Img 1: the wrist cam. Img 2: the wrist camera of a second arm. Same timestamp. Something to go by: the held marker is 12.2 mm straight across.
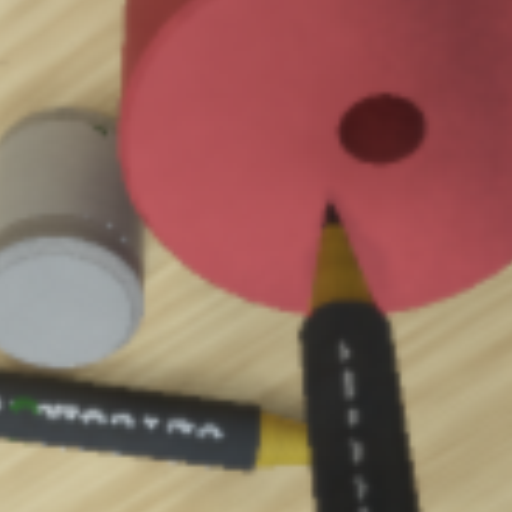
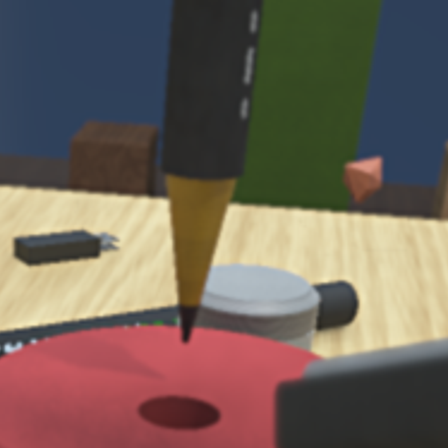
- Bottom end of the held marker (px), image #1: (329, 204)
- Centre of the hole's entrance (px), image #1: (382, 129)
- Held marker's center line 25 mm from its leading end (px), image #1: (344, 328)
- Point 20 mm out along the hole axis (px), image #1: (397, 220)
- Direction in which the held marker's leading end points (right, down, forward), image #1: [0.02, -0.51, 0.86]
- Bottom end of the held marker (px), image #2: (185, 342)
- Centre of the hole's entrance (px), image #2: (179, 412)
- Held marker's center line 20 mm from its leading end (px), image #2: (197, 213)
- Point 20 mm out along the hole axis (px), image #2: (191, 283)
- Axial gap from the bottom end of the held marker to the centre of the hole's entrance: 7.1 mm
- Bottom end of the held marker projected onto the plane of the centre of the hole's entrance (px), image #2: (181, 384)
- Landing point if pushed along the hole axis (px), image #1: (325, 173)

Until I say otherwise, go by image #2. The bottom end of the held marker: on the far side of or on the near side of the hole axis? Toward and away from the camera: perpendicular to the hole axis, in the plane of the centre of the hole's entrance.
Far side

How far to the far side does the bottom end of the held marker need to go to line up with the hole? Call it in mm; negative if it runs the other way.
-11.1
